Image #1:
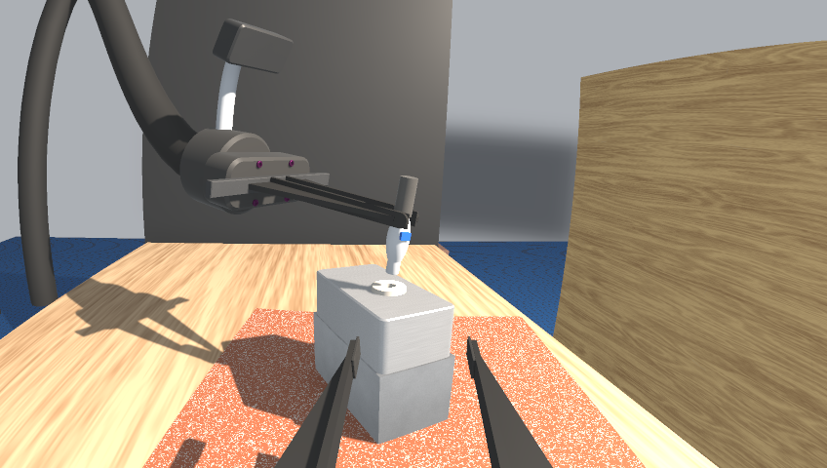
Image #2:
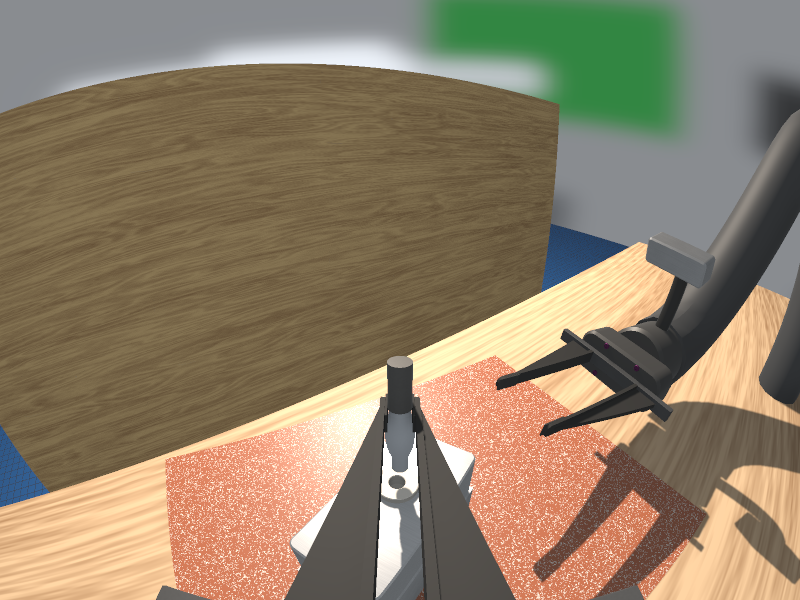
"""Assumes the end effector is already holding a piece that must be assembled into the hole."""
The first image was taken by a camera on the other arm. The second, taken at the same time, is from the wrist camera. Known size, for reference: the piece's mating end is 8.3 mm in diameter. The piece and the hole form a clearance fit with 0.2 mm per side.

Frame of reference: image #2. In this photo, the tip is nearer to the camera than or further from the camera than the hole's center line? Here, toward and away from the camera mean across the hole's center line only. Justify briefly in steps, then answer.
Image #2: tip at [399, 467], hole at [397, 482]
Image #1: tip at [392, 272], hole at [388, 285]
Let g be the gap along the axis, d the offset away from image #2's camera, and s the offset to the right in image #2
s ≈ 1.6 mm
In image #2 it looks 7.6 mm out along the axis: 0.58 g + 0.81 d - 0.01 s = 7.6
In image #1 it looks 7.9 mm out along the axis: 0.95 g - 0.14 d - 0.28 s = 7.9
Solving: g = 9.2 mm, d = 2.8 mm
So: further

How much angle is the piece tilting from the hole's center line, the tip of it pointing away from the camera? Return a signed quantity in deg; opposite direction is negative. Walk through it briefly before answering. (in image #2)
If it were straight, the piece would be seen about 38° from end-on
It's seen about 46° from end-on
Its rear end leans 46 - 38 = 8° further from the camera, so its tip points nearer to the camera
So: -8

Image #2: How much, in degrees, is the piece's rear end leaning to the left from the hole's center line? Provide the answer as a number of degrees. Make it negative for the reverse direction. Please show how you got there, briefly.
Tip at [399, 467]
50 mm back along its center line: [399, 382]
If it were straight, that would be at [399, 392]
The difference has a component of 1.0 px to the right
At about 2.39 px/mm, that's 1.0 / 2.39 = 0.4 mm
Its rear end leans asin(0.4 / 50) = 0° that way
So: 0

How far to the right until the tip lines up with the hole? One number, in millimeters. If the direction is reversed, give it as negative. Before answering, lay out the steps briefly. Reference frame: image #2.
Tip at [399, 467], hole at [397, 482]
Gap along the axis ≈ 9.2 mm
Pushed straight in, it lands at [400, 477]
Its miss has a component of 3.1 px to the right
Scale that way ≈ 1.96 px/mm
Offset = 3.1 / 1.96 = 1.6 mm
So: -1.6
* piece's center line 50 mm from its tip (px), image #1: [406, 194]
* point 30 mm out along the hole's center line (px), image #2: [396, 444]
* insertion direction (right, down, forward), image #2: [0.01, 0.90, 0.43]
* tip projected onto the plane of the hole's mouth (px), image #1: [391, 286]

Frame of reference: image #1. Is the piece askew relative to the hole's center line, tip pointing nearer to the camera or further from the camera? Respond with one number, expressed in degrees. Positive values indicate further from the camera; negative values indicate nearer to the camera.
4

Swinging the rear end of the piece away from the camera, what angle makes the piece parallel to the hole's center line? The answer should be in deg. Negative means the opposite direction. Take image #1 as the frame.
4

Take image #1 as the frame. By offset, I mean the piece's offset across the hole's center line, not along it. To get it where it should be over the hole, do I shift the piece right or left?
left
